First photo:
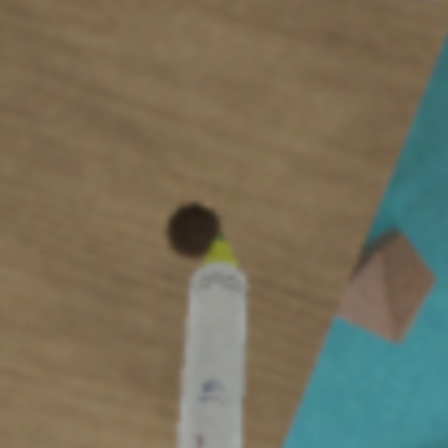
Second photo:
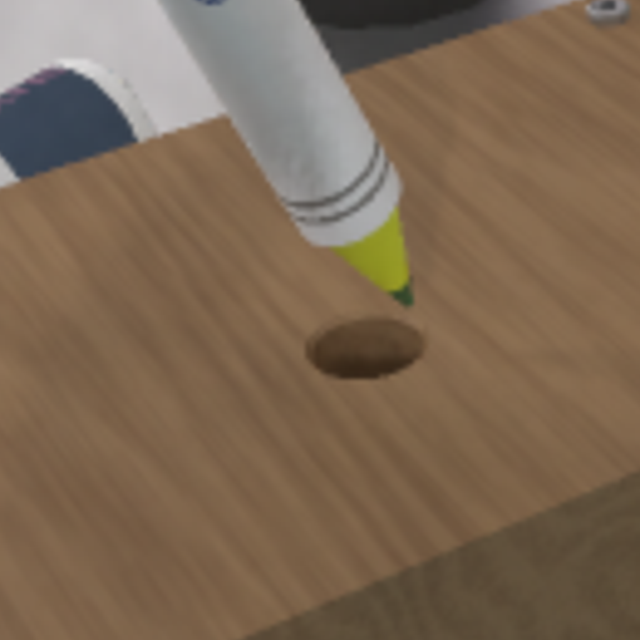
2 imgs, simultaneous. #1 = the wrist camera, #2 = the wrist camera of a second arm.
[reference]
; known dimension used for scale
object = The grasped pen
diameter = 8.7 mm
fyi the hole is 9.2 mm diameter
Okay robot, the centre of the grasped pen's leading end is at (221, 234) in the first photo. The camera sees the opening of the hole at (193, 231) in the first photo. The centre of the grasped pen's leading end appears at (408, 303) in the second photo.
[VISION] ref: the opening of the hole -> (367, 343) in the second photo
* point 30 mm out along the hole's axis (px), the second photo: (329, 18)
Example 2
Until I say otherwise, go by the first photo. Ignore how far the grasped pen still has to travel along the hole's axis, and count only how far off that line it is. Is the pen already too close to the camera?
Yes
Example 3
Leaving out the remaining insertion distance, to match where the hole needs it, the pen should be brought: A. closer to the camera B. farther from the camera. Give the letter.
B
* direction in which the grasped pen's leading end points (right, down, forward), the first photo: [0.10, -0.77, 0.63]
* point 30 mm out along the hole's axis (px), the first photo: (192, 290)
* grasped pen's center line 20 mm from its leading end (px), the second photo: (309, 137)
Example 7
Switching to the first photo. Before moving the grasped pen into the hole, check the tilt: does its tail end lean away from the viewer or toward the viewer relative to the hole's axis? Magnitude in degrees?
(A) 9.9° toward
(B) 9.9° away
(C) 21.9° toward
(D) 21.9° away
D
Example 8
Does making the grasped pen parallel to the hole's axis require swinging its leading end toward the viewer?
no
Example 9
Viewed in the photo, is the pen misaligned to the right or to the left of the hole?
Right
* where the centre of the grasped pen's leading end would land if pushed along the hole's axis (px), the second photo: (414, 357)
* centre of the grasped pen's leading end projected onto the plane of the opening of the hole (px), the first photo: (221, 225)
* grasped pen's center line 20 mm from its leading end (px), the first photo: (216, 317)
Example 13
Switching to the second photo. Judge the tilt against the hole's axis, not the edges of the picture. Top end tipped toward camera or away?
toward
